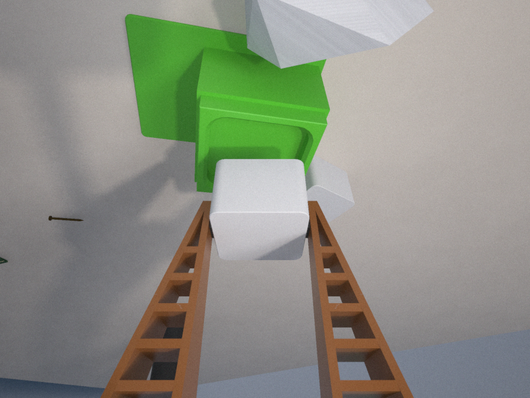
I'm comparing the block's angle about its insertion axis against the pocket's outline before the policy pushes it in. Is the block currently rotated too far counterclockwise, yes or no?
Yes.

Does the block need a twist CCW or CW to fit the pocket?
It needs a 10.8° twist CW.

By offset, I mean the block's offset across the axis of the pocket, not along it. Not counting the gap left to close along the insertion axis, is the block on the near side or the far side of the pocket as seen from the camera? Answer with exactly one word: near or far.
far

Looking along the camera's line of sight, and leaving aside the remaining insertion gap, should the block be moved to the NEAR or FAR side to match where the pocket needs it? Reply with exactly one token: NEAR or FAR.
NEAR

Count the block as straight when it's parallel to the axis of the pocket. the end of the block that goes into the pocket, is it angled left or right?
right

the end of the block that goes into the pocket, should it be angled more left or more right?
left

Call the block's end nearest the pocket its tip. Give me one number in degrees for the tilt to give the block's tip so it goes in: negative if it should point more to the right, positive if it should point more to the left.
+1.9°

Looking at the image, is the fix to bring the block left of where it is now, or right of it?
The fix is to bring it left.

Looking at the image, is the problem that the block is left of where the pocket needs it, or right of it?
It's right of it.
